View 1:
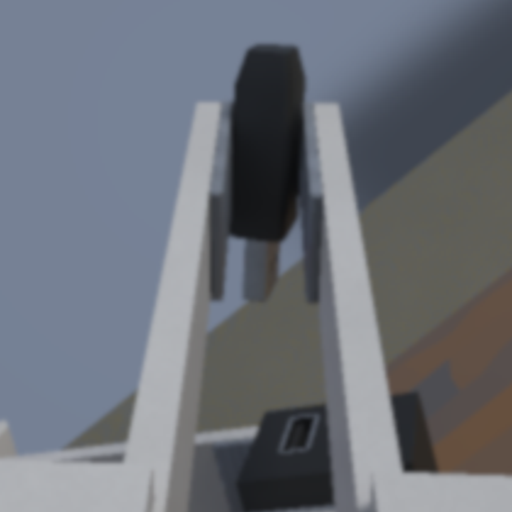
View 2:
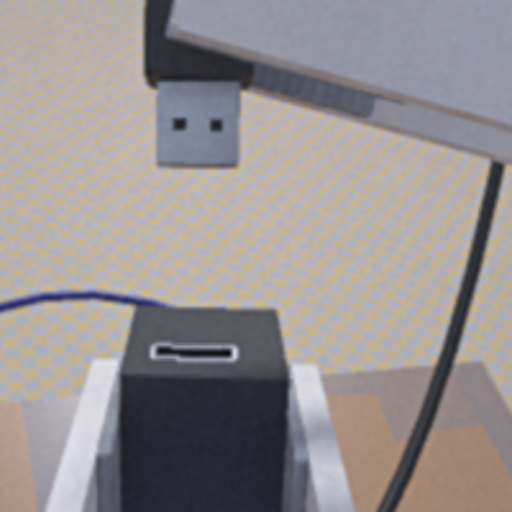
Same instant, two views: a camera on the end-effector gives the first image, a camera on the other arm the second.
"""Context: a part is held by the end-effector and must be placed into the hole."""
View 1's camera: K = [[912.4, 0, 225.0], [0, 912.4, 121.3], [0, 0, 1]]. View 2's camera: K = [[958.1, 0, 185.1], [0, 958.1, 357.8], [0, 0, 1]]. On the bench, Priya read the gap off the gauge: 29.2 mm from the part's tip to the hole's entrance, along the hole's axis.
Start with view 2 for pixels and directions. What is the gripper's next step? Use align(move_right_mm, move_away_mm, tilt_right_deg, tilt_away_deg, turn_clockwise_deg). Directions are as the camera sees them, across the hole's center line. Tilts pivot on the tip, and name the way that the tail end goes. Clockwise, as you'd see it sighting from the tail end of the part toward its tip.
align(0.0, 0.0, 0, -18, 0)

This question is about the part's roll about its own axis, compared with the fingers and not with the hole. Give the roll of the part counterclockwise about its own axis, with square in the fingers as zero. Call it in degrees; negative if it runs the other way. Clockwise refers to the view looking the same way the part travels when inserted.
-11
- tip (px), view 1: [260, 289]
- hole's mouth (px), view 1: [299, 433]
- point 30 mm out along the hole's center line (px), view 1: [259, 285]
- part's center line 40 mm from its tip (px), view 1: [271, 77]
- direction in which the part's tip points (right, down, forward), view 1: [-0.04, 0.98, 0.20]
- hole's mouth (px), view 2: [193, 352]
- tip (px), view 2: [197, 167]
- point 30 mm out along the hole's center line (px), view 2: [197, 161]
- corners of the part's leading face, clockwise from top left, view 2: [155, 164], [238, 165], [237, 169], [157, 168]
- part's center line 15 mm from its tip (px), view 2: [199, 62]
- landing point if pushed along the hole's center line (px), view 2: [193, 352]
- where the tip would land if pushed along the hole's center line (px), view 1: [299, 433]
